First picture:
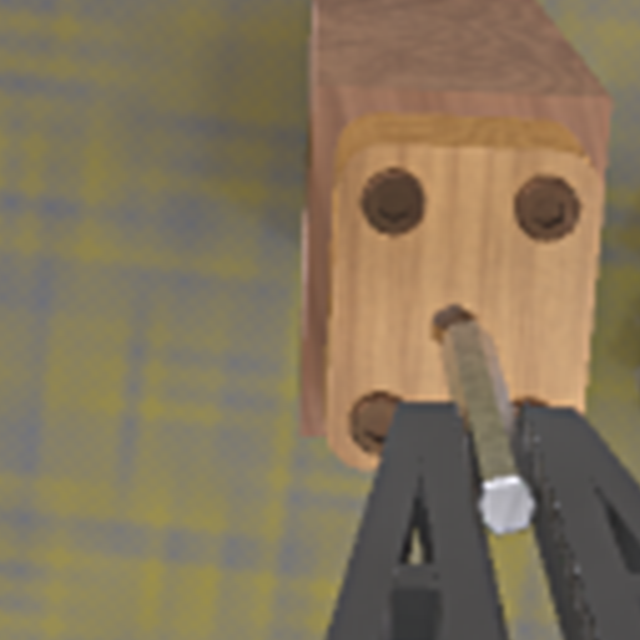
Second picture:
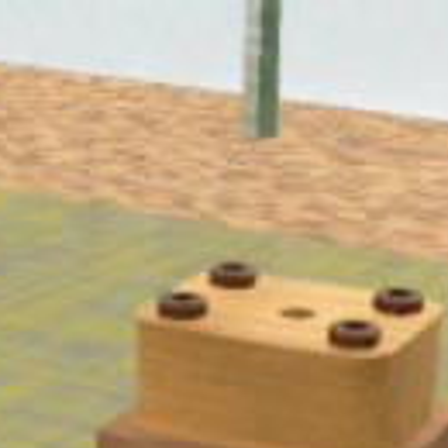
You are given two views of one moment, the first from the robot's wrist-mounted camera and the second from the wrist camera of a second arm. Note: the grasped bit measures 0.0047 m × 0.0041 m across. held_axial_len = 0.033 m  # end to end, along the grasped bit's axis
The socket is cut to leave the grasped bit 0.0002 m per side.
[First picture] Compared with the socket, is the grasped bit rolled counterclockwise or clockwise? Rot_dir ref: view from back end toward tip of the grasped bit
clockwise
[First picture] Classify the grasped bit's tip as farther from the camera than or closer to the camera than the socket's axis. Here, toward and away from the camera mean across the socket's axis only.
closer
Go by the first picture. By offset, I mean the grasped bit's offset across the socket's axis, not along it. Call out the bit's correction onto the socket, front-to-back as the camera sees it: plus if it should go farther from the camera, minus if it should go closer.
+5.8 mm
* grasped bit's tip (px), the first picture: (466, 343)
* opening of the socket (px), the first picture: (453, 327)
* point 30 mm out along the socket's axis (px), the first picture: (482, 449)
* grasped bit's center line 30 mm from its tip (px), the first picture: (501, 488)
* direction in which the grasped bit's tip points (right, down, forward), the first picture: [0.02, -0.29, 0.96]
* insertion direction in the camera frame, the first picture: [0.02, -0.29, 0.96]
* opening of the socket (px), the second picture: (297, 313)
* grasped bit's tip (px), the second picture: (259, 136)
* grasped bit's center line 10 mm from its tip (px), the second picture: (262, 44)
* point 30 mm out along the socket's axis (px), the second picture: (311, 51)
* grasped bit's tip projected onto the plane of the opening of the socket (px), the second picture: (253, 308)
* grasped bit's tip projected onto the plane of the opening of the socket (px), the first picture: (448, 271)
